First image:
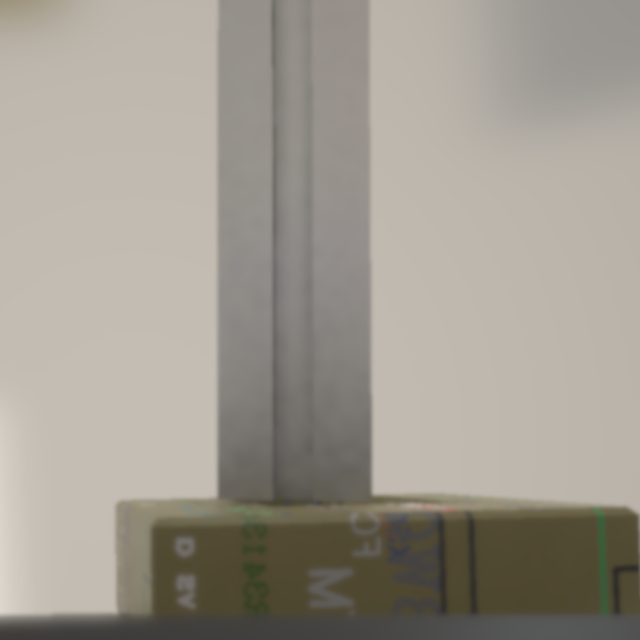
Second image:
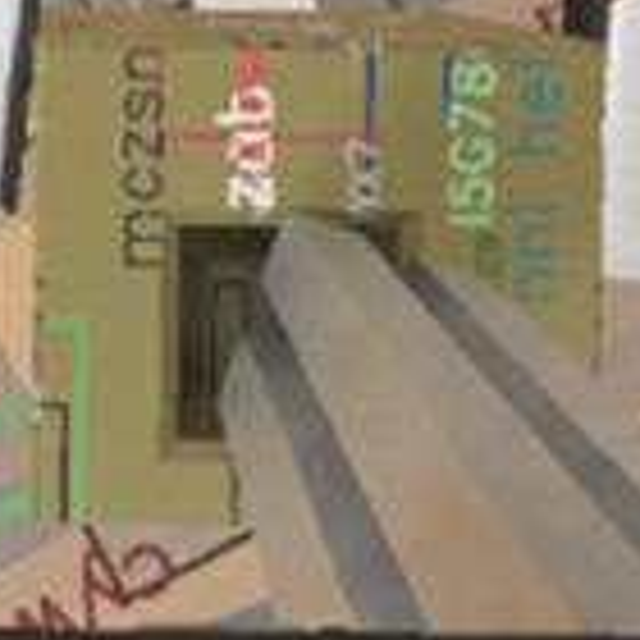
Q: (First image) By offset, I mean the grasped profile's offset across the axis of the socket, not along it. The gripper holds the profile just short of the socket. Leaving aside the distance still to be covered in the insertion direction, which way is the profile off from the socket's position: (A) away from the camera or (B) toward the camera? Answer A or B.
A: B
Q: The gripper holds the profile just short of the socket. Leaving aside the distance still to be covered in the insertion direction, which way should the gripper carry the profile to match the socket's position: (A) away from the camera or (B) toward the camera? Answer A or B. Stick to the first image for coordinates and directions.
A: A
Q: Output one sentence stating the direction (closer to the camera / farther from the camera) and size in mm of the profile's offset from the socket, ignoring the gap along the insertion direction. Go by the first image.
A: The profile is 1.3 mm closer to the camera.
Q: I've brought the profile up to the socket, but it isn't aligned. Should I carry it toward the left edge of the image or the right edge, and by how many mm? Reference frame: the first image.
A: The right edge, 4.1 mm
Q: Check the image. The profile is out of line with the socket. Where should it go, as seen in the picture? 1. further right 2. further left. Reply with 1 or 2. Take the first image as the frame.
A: 1
